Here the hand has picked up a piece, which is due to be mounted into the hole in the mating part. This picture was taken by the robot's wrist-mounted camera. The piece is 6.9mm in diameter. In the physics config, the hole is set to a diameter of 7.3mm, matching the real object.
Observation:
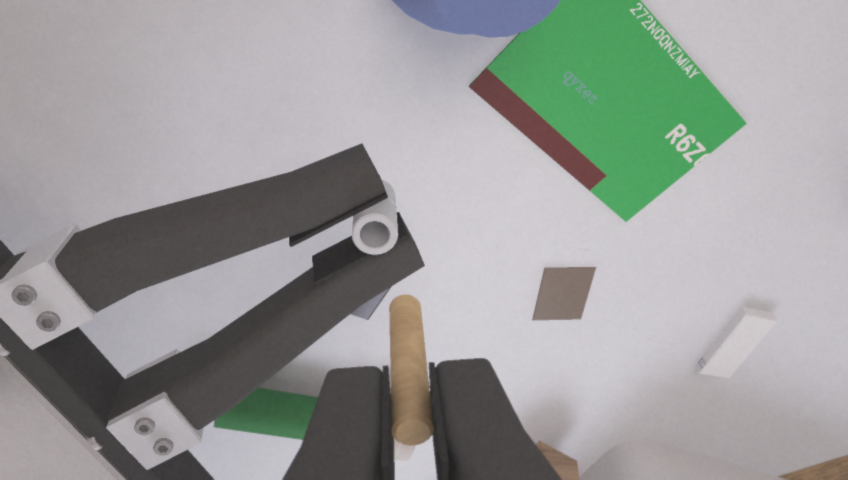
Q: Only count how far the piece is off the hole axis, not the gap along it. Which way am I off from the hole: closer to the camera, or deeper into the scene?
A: Deeper into the scene.
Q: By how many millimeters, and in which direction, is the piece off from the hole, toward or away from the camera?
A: 6 mm away from the camera
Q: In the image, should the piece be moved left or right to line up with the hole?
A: Left
